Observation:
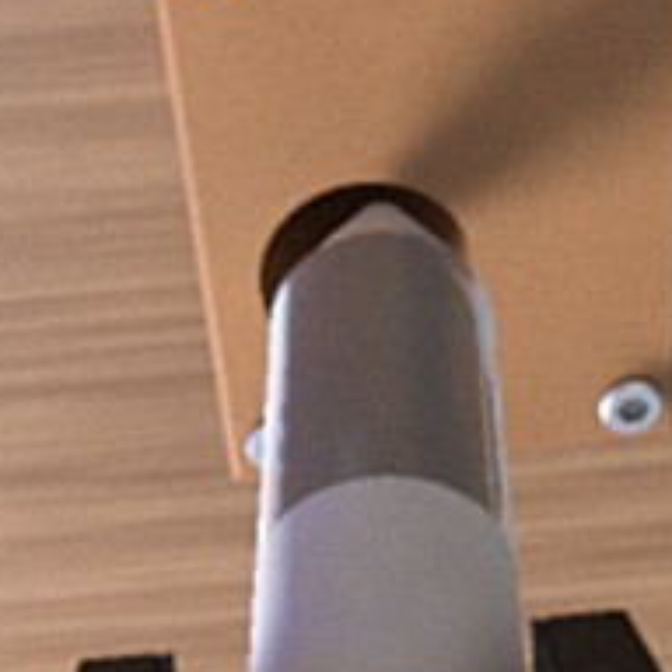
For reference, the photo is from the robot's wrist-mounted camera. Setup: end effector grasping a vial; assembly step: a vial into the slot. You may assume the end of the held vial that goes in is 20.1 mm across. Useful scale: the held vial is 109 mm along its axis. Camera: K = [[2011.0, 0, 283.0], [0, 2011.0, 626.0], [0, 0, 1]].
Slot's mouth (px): [366, 277]
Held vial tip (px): [380, 226]
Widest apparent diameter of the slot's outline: 215 px
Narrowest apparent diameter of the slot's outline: 183 px
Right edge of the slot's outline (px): [473, 261]
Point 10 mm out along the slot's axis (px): [373, 333]

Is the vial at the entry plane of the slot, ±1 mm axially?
Yes
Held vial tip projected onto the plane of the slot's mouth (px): [380, 225]

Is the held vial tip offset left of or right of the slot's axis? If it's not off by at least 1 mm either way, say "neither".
Right

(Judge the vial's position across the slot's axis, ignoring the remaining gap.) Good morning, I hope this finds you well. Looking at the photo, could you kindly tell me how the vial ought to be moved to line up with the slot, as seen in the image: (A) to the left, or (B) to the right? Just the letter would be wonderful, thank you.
A

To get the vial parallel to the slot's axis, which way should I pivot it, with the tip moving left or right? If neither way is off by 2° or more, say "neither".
Left

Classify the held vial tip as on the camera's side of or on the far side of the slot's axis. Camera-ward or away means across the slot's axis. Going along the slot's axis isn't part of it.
Camera's side

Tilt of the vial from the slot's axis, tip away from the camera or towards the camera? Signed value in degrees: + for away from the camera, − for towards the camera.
1.1
